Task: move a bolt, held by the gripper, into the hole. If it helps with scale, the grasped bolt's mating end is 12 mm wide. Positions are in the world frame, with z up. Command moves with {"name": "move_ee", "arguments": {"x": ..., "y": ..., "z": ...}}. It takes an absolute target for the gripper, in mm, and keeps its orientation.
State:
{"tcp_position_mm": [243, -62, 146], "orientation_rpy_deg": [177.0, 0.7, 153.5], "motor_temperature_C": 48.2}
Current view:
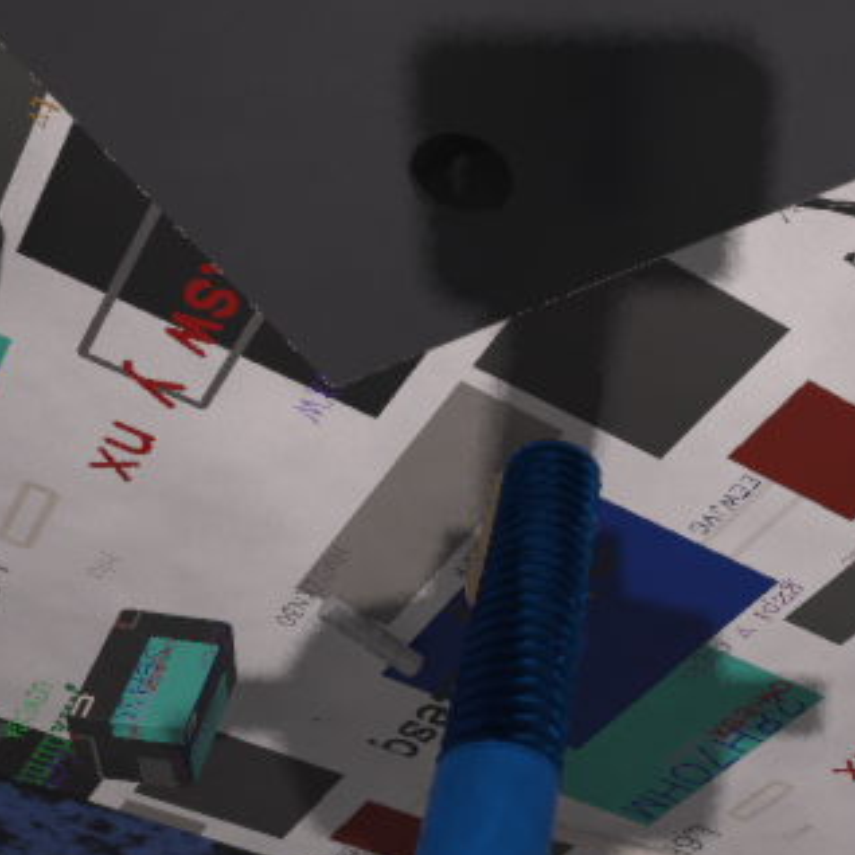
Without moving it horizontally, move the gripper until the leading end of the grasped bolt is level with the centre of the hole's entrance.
{"name": "move_ee", "arguments": {"x": 243, "y": -62, "z": 116}}
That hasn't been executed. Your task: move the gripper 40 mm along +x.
{"name": "move_ee", "arguments": {"x": 283, "y": -62, "z": 146}}
